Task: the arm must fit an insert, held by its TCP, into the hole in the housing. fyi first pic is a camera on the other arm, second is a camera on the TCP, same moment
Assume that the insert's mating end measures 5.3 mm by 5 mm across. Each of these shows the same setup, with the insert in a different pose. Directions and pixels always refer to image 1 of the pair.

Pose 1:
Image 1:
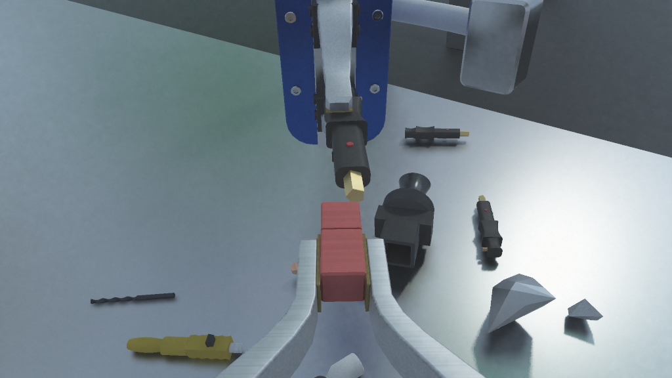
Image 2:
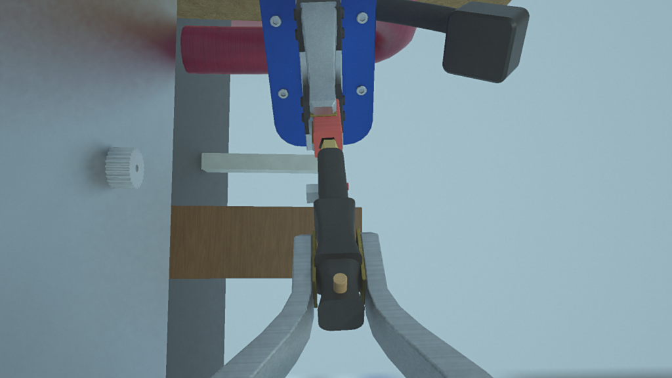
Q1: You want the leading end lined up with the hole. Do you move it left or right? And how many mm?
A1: Left, 4.4 mm

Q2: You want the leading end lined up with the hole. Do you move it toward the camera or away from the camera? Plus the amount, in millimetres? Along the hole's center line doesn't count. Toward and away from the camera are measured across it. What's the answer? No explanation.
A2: 0.0 mm
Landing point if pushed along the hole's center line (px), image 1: [357, 214]

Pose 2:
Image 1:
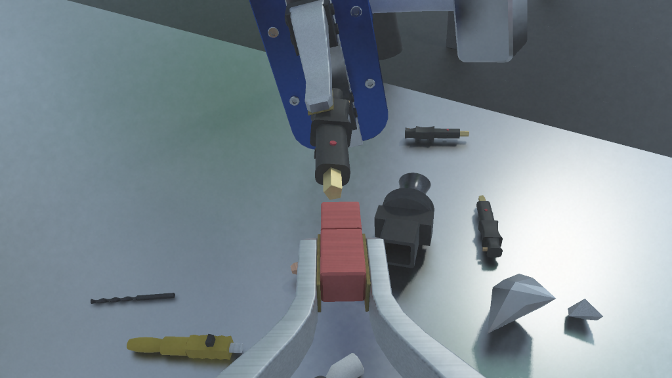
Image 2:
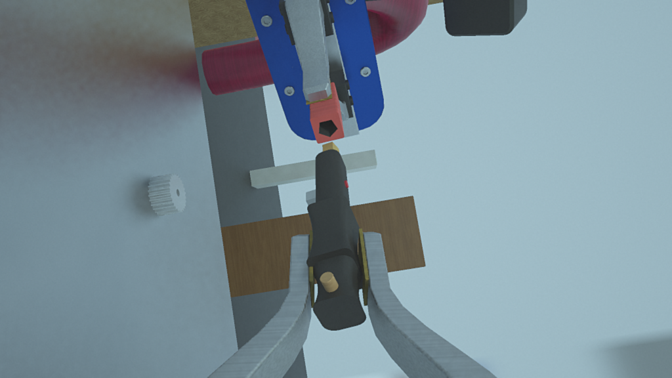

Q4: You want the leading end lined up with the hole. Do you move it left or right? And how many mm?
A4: Right, 1.6 mm

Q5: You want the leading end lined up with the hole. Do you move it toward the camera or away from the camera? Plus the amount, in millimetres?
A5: Toward, 0.1 mm
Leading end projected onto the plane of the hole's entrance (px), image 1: [334, 216]

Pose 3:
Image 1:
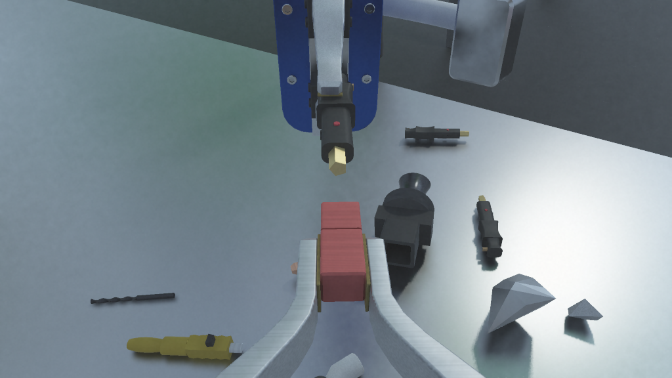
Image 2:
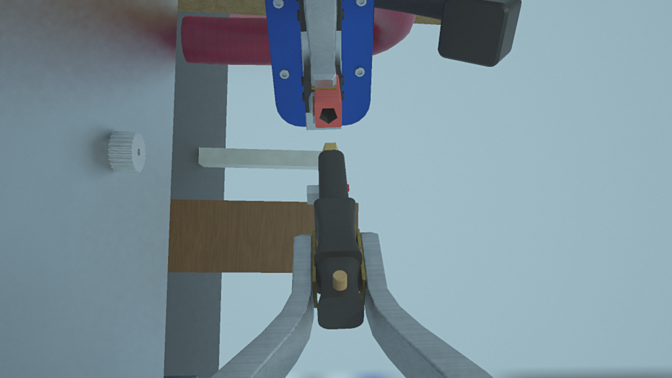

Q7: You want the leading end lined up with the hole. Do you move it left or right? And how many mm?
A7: 0.0 mm

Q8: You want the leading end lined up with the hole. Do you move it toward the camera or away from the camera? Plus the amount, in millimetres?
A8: 0.0 mm
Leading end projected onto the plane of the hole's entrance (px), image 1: [340, 216]

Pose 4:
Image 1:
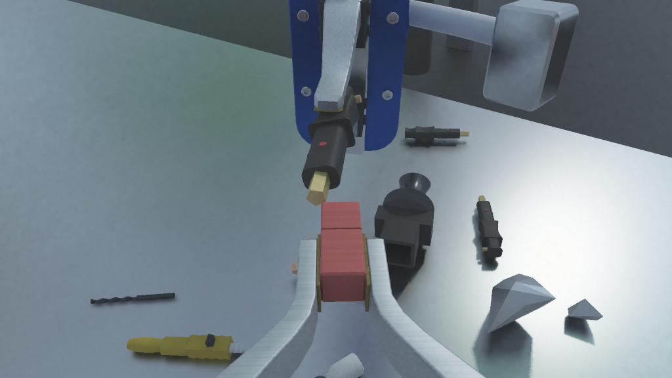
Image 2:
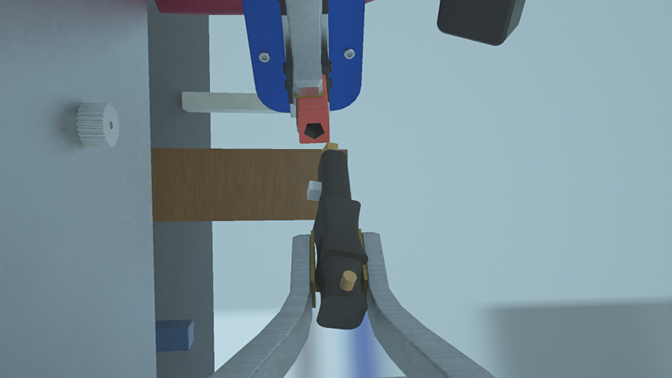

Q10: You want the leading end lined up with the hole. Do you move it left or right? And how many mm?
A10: Right, 6.1 mm

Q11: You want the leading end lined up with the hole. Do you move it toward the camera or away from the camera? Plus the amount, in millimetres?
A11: Away, 4.9 mm
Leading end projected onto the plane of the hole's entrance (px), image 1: [315, 201]
